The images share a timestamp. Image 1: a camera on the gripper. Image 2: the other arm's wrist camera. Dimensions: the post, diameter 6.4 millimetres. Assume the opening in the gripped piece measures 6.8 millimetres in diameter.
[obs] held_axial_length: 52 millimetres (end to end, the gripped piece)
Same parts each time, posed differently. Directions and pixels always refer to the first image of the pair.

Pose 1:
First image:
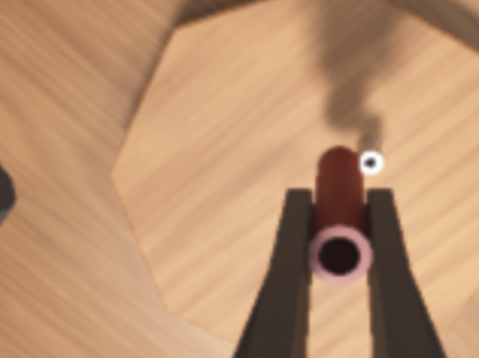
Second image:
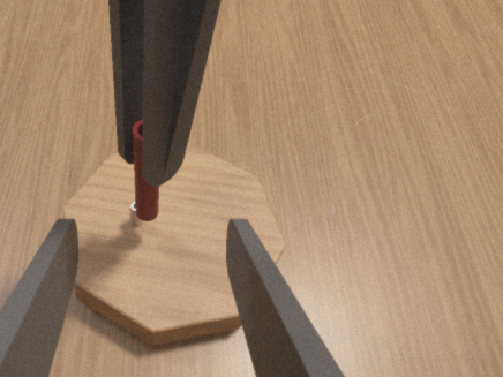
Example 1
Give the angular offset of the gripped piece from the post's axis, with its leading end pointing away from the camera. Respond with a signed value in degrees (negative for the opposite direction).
2
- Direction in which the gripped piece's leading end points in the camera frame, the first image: [0.00, -0.34, 0.94]

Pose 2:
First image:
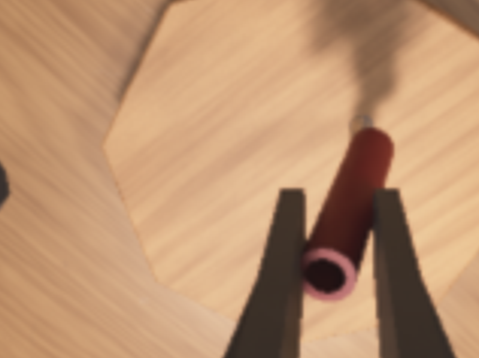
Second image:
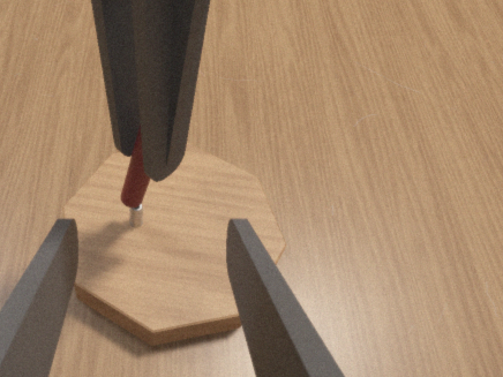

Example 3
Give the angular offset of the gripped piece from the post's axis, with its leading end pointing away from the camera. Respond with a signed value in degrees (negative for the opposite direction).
-2

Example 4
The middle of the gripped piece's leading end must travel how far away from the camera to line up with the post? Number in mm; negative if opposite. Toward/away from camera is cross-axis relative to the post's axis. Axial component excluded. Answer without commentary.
1
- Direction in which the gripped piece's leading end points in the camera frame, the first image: [0.18, -0.48, 0.86]
